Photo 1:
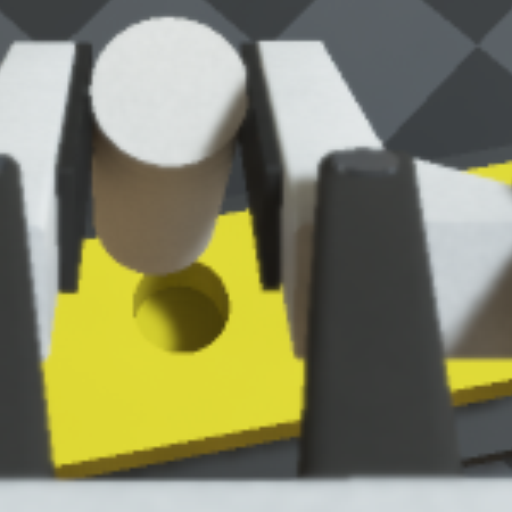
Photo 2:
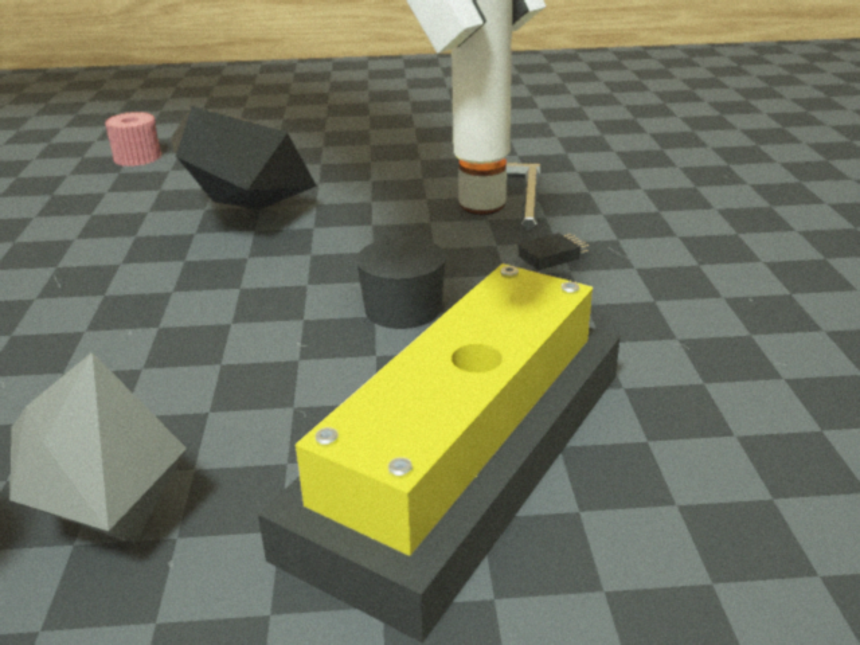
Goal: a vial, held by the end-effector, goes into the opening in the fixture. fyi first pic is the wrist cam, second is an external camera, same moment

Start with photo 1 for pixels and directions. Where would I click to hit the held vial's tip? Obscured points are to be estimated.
(154, 217)
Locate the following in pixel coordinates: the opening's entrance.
(181, 305)
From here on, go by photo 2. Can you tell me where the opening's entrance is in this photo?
(476, 358)
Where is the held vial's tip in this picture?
(481, 153)
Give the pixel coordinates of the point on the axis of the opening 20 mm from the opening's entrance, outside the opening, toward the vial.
(477, 297)
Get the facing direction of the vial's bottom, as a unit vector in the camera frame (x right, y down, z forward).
[0.04, 0.84, 0.55]
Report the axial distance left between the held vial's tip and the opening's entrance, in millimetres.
59
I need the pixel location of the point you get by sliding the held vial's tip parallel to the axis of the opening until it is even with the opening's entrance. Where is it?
(479, 348)
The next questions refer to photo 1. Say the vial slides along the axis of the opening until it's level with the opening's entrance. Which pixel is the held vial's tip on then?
(153, 322)
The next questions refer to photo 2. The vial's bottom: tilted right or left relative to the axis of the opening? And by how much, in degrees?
1 degree right
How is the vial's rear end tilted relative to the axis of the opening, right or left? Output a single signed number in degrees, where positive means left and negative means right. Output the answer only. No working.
1
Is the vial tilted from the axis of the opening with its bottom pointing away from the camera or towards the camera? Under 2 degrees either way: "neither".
neither
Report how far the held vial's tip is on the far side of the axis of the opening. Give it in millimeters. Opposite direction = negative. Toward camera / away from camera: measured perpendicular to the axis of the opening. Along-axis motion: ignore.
5
